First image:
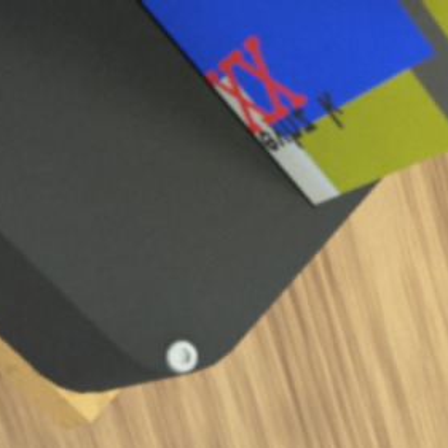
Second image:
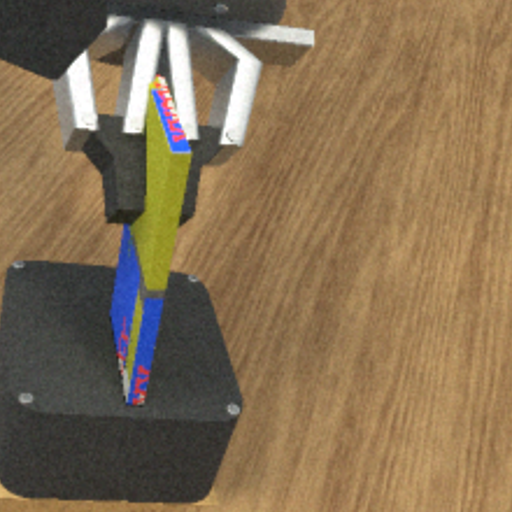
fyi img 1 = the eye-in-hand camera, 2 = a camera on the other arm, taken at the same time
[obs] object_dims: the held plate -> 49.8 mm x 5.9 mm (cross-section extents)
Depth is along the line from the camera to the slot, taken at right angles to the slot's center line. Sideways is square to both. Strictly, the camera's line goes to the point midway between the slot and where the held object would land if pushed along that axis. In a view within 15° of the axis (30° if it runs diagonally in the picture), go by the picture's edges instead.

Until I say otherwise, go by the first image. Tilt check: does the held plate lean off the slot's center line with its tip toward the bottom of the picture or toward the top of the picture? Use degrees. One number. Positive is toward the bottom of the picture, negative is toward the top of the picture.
0

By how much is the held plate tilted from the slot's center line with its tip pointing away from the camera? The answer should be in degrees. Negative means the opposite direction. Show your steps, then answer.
If it were straight, the held plate would be seen about 33° from end-on
It's seen about 29° from end-on
Its back end leans 33 - 29 = 4° nearer to the camera, so its tip points further from the camera
=> 4
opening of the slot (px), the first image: [220, 70]
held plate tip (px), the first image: [221, 69]
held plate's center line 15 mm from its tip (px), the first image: [261, 37]
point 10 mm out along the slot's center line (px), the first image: [248, 46]
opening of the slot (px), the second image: [125, 357]
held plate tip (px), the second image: [125, 356]
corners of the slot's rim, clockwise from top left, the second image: [109, 314], [125, 315], [143, 406], [126, 405]
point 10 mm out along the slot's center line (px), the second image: [130, 337]
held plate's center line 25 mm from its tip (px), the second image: [134, 304]
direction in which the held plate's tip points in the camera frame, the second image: [-0.10, 0.77, 0.63]
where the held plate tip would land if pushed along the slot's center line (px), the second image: [125, 357]
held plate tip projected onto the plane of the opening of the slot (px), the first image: [220, 70]
